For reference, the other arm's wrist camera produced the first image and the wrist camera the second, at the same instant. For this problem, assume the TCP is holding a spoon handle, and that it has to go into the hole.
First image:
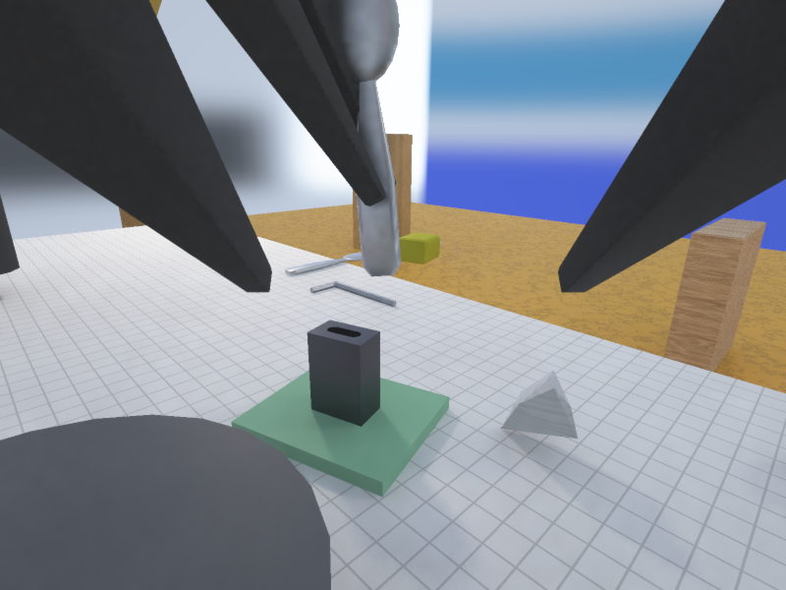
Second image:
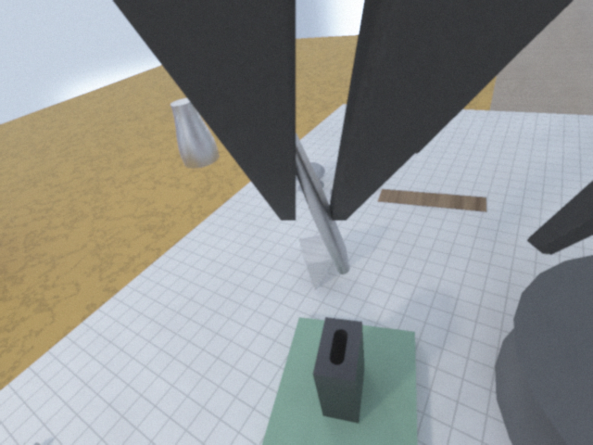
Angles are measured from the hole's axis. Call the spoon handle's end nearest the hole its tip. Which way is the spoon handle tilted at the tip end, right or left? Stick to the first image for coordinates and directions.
Right

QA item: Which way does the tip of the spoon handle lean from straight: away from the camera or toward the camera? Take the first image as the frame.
The tip leans 13° toward the camera.

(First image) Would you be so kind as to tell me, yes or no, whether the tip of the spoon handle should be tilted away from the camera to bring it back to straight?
Yes

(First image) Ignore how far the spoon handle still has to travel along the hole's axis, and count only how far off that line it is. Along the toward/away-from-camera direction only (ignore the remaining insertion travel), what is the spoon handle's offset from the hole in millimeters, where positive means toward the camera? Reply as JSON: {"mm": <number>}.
{"mm": 11.4}

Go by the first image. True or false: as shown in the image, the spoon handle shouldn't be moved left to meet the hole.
False
